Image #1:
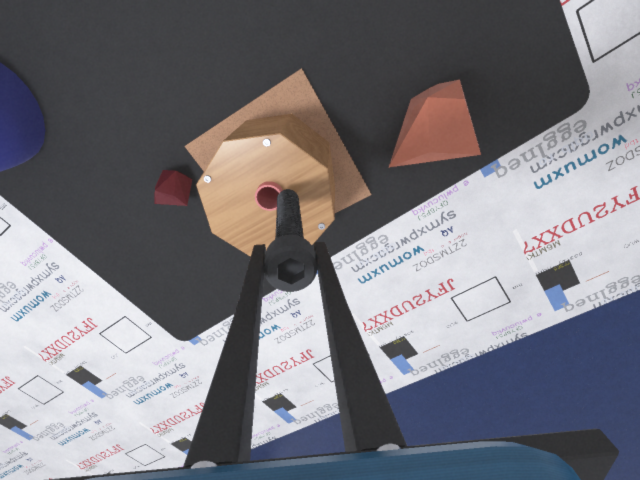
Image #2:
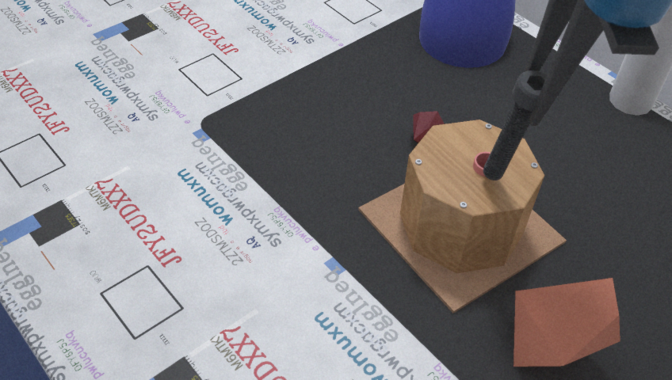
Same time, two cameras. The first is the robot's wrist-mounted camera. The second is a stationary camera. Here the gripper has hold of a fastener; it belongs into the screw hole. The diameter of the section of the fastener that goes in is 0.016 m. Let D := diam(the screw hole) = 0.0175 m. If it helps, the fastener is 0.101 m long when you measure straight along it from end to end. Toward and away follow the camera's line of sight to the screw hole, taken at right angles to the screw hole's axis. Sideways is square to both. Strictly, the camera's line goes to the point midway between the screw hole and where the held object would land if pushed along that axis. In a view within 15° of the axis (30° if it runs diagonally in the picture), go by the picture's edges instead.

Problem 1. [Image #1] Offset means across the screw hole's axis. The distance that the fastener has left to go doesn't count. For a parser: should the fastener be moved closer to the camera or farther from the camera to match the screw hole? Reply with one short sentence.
It should be moved farther from the camera.
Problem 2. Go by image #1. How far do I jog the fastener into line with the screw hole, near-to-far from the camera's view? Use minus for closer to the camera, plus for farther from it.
+6 mm
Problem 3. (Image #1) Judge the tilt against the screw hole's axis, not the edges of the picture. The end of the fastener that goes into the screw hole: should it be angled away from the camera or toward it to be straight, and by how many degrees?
Toward the camera, 6°
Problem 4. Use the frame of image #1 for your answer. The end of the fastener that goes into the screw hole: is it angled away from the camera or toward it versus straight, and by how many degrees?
Away from the camera, 6°
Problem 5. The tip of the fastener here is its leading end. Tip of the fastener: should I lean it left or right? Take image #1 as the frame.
Right.
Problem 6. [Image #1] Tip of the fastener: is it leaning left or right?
Left.
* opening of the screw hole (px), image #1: x=268, y=198
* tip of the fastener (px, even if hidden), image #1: x=288, y=199
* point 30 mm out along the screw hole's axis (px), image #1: x=260, y=215
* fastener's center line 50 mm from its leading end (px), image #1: x=289, y=226
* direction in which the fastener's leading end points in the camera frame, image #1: [-0.09, -0.43, 0.90]
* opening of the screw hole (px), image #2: x=487, y=161
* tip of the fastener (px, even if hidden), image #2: x=492, y=172
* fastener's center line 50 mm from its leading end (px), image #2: x=512, y=131
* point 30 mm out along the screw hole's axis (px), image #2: x=495, y=133
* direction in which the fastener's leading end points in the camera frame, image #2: [-0.11, 0.55, 0.83]
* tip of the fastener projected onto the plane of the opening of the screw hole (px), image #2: x=492, y=174
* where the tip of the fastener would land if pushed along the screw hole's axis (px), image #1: x=288, y=197
